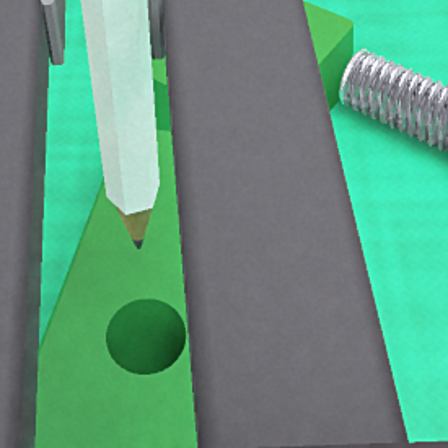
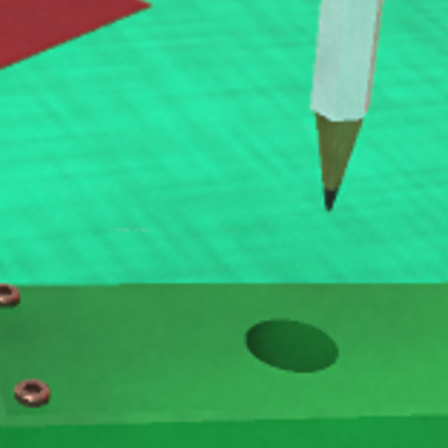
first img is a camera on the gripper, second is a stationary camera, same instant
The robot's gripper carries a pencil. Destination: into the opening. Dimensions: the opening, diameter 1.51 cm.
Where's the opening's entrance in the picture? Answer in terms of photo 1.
(145, 335)
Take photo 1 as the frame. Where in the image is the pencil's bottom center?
(138, 246)
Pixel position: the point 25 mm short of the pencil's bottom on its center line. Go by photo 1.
(130, 164)
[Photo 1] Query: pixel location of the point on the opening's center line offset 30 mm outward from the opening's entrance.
(127, 229)
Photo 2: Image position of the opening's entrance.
(291, 345)
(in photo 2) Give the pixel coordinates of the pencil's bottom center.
(328, 210)
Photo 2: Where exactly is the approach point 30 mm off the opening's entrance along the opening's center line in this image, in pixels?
(327, 173)
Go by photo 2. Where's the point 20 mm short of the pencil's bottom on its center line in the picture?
(342, 91)
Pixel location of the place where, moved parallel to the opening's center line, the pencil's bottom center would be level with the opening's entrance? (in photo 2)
(299, 349)
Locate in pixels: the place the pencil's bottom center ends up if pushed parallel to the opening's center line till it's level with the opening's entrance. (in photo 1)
(152, 331)
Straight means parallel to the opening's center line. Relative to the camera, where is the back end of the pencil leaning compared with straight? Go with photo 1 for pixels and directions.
Toward the camera
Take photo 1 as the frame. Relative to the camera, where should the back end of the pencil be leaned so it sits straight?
Away from the camera
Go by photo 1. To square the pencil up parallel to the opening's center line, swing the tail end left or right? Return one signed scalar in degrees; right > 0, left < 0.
-2
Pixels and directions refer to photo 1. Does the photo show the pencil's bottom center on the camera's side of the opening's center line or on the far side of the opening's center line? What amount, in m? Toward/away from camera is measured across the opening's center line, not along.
0.0004 m to the far side
